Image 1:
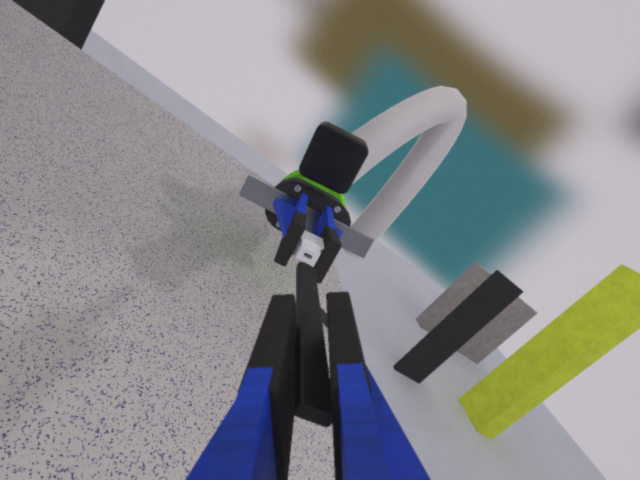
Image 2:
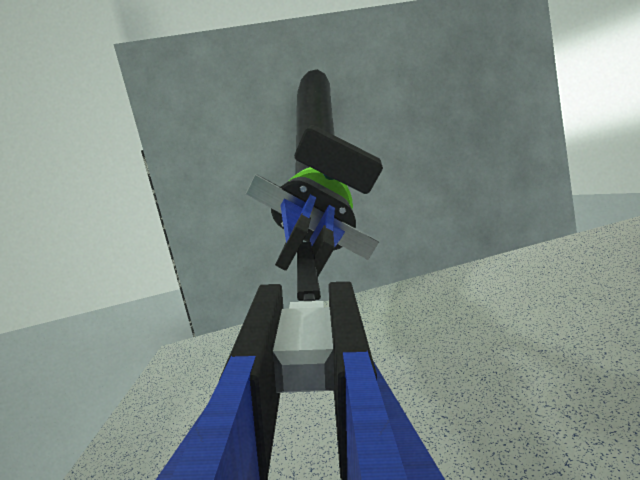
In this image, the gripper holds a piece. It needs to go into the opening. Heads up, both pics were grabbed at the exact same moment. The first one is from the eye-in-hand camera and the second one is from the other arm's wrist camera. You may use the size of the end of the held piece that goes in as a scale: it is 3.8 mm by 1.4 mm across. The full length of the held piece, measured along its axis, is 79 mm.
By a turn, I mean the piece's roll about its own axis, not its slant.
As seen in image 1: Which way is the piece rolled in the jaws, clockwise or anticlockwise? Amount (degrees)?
31° clockwise
